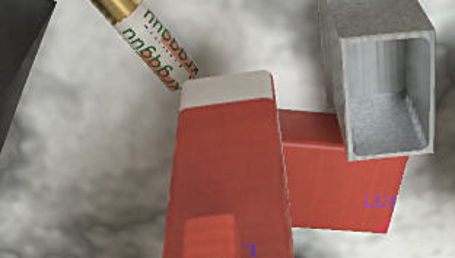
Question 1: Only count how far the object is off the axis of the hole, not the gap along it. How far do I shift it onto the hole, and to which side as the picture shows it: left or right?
36.4 mm to the right
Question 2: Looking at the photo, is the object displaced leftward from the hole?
Yes
